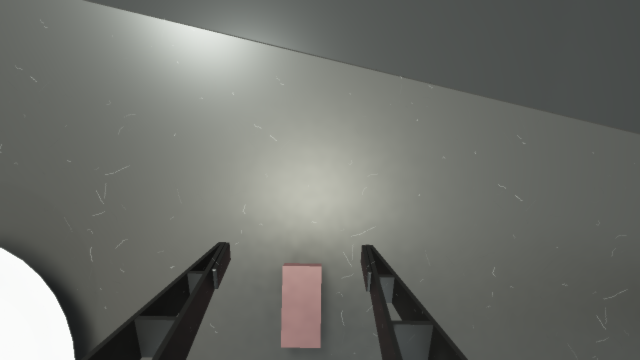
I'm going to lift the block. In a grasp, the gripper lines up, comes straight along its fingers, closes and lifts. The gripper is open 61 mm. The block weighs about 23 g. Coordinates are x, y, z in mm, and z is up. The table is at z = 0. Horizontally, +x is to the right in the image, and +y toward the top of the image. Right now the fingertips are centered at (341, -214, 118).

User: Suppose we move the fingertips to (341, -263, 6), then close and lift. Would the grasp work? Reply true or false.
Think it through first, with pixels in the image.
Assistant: Open fingertips: (264, 299) and (344, 301)
Their height above the table: 6 mm
Way in: clear.
The fingers overlap it by 12 mm from their tips.
Width at the pads: 28 mm
Once gripped, the pads press on it head-on.
Weight: about 23 g
Center of mass: (301, 303)
The pads can hold that.
Answer: true

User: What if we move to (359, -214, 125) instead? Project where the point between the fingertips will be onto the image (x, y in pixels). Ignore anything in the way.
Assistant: (336, 253)

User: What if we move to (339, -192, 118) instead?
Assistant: (291, 205)

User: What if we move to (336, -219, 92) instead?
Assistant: (289, 255)

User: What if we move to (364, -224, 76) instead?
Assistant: (339, 260)
